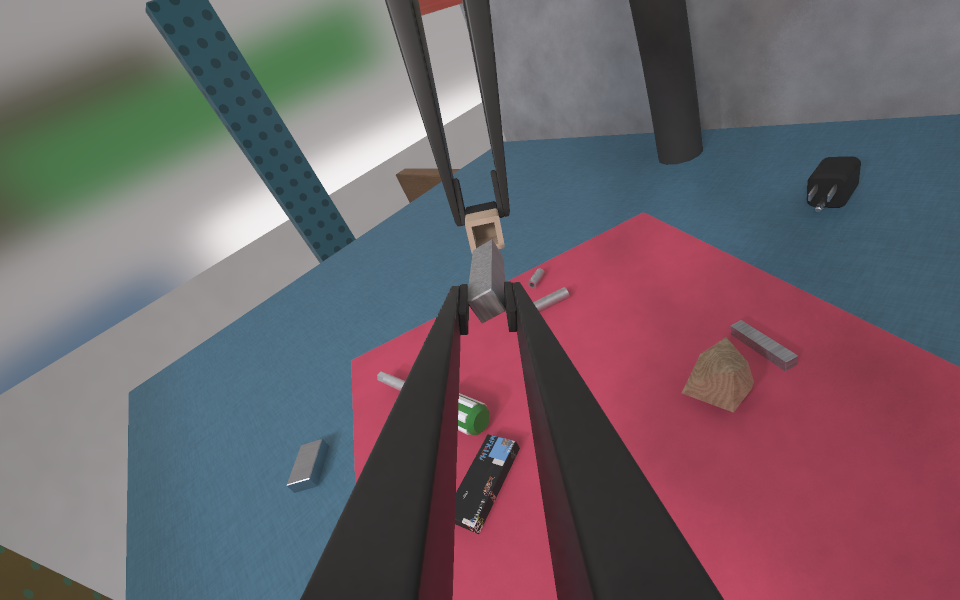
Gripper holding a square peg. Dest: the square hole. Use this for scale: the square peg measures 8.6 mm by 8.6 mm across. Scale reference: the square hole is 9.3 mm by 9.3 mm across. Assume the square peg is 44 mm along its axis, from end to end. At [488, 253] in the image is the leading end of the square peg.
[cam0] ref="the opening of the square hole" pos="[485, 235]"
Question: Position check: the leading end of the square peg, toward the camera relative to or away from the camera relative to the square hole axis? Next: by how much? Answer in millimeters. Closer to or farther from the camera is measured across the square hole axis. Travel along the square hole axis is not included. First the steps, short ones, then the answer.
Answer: Leading end at [488, 253], square hole at [485, 235]
Gap along the axis ≈ 11.2 mm
Pushed straight in, it lands at [487, 243]
Its miss has a component of 8.6 px away from the camera
Scale that way ≈ 2.37 px/mm
Offset = 8.6 / 2.37 = 3.6 mm
So: 3.6 mm away
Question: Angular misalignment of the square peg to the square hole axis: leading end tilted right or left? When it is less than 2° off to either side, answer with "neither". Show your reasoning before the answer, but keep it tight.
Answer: Leading end at [488, 253]
30 mm back along its center line: [487, 286]
If it were straight, that would be at [491, 286]
The difference has a component of 4.4 px left
At about 3.12 px/mm, that's 4.4 / 3.12 = 1.4 mm
Its rear end leans asin(1.4 / 30) = 3° that way, so its leading end points right
So: right
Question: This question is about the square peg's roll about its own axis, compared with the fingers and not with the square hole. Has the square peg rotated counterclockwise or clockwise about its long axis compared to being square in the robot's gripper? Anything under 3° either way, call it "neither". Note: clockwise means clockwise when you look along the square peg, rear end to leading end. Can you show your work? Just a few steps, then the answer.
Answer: Across its leading end, its midline runs from [480, 258] to [497, 248]
Square in the fingers, that would run from [478, 253] to [498, 253]
So it's rolled about 29° counterclockwise
So: counterclockwise
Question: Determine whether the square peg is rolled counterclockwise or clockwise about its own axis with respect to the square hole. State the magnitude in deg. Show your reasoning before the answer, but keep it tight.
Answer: Across its leading end, its midline runs from [480, 258] to [497, 248]
Matched to the square hole, that would run from [478, 255] to [498, 251]
So it's rolled about 21° counterclockwise
So: 21° counterclockwise
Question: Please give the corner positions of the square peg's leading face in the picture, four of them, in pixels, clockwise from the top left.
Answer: [474, 250], [491, 240], [502, 256], [485, 266]
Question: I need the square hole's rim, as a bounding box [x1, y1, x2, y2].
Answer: [471, 222, 498, 248]
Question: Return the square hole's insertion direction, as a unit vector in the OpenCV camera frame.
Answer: [-0.02, -0.45, 0.90]
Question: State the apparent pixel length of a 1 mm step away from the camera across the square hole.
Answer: 2.4
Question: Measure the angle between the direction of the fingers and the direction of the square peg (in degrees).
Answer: 3
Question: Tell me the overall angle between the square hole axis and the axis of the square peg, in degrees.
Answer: 3
